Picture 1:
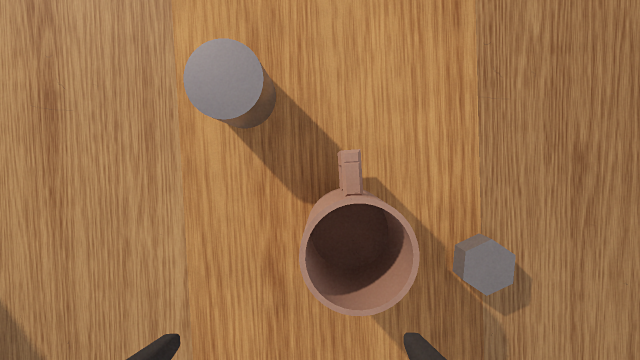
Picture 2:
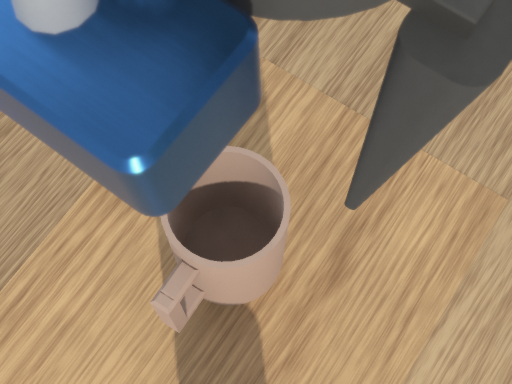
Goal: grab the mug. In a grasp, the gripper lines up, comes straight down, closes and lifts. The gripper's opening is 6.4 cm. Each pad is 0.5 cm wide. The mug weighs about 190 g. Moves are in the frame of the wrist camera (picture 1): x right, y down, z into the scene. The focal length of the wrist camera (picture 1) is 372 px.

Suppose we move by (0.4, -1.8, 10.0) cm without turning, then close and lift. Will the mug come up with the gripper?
No.

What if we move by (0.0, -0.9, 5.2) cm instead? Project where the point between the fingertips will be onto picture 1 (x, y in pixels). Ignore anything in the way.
(300, 265)

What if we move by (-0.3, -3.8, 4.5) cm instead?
(291, 200)

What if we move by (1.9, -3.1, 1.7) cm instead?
(351, 224)

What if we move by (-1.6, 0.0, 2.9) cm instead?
(254, 306)
